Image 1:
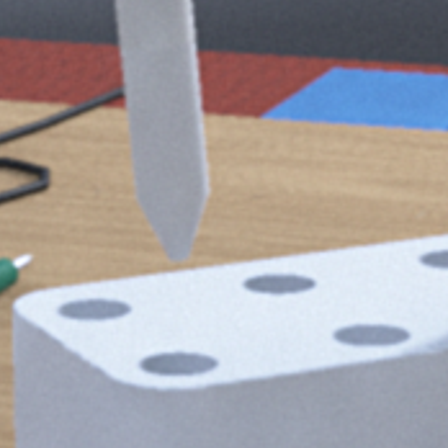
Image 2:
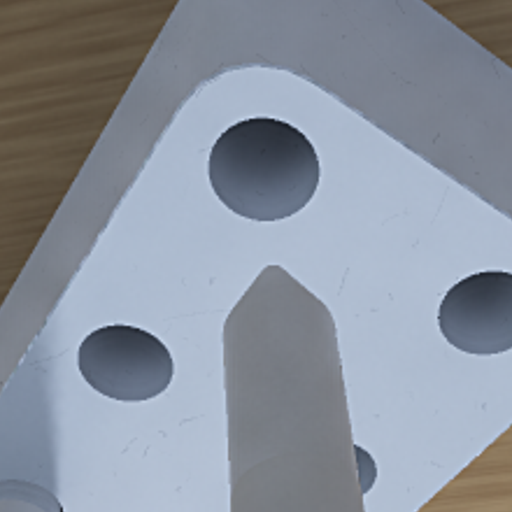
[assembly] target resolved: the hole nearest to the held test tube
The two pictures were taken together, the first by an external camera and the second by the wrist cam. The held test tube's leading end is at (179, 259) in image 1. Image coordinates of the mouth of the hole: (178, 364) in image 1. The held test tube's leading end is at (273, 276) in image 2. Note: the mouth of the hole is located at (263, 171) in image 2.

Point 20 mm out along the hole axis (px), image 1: (176, 258)
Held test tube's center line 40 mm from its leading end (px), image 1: (157, 45)
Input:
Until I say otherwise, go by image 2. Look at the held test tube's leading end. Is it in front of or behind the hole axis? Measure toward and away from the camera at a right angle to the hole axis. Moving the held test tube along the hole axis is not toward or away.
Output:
Behind
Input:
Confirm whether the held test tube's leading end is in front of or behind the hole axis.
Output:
Behind
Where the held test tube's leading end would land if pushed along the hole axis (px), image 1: (180, 357)
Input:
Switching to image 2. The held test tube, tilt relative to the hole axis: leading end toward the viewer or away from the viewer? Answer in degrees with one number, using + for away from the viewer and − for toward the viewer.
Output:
+1
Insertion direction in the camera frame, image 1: [0.01, 0.99, 0.17]
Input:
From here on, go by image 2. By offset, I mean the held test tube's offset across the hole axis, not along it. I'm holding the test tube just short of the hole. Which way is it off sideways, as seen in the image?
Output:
Right.
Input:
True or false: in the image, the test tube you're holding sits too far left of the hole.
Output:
False
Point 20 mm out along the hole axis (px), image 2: (256, 255)
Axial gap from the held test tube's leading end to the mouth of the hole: 18.7 mm
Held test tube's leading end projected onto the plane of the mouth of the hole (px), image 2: (278, 197)
